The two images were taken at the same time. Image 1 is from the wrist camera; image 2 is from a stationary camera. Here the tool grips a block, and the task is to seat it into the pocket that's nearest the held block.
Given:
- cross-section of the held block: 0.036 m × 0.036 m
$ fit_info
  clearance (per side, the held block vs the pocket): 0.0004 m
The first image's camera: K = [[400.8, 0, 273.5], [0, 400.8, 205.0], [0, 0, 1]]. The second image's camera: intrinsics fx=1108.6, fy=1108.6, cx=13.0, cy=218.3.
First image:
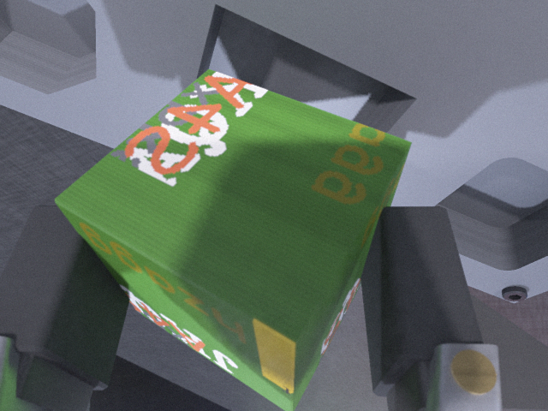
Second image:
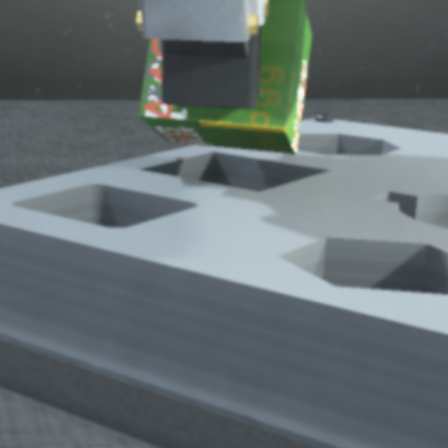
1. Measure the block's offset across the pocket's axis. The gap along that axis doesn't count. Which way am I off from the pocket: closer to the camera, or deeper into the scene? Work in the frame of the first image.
Deeper into the scene.
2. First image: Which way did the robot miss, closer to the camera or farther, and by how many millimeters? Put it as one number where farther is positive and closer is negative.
+2.4 mm
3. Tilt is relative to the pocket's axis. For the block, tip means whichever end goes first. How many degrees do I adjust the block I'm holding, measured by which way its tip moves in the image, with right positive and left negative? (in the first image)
-20°
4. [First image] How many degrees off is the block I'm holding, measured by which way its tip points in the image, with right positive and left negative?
20°
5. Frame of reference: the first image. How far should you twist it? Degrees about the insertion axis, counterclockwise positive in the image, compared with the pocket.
-23
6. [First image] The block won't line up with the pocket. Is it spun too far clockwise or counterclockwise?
It's spun 23° too far counterclockwise.
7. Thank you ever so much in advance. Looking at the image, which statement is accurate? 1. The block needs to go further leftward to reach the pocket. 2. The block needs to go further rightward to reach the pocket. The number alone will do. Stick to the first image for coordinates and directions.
1
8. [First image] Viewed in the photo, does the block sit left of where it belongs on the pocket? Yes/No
No
